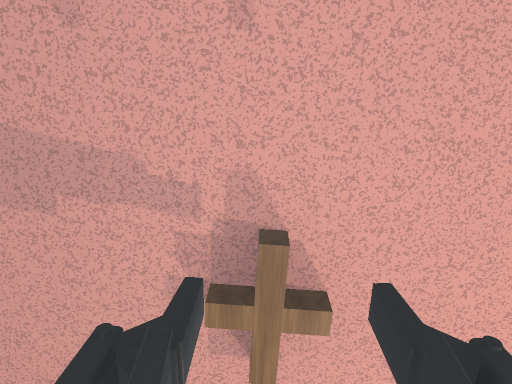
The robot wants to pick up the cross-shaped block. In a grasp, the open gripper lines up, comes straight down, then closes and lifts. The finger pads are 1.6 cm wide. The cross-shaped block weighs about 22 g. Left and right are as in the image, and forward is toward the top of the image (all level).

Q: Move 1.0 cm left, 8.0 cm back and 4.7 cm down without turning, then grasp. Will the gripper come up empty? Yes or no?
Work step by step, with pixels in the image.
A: Open fingertips: [206, 367] and [313, 371]
Their height above the table: 1.0 cm
Way in: clear.
The fingers overlap it by 0.8 cm from their tips.
Width at the pads: 1.5 cm
Once gripped, the pads press on it head-on.
Weight: about 22 g
Center of mass: [267, 308], 3.9 cm horizontally from the middle of where it's gripped
The pads can hold that.
Answer: No

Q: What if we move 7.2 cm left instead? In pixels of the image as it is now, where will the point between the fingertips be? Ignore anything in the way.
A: [96, 295]

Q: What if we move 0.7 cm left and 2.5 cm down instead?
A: [266, 264]

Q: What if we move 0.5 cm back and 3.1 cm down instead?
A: [282, 267]

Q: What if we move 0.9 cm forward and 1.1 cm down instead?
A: [285, 262]

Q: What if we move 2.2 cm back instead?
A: [285, 346]
